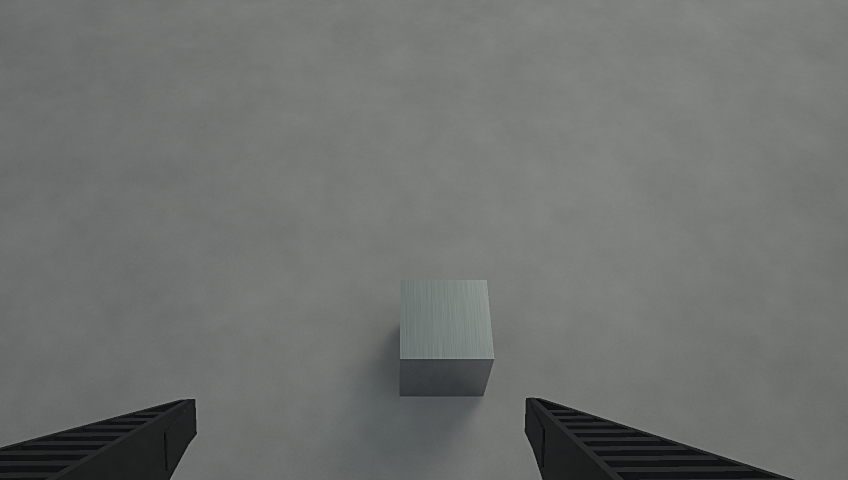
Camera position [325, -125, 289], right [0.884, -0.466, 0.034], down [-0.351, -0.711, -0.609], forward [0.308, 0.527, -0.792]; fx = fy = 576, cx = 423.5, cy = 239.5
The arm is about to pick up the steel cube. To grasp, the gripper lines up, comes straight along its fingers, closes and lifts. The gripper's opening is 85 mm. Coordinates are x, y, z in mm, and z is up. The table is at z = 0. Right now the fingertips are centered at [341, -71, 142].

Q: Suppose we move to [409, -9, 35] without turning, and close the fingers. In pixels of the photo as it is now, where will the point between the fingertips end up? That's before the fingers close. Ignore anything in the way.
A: [446, 324]

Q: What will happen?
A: It's held firmly, and lifts cleanly.

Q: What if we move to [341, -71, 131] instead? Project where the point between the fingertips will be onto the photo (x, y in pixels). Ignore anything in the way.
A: [364, 430]

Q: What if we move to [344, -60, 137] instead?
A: [357, 381]

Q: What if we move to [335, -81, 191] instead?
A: [342, 377]

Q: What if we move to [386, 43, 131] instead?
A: [351, 129]
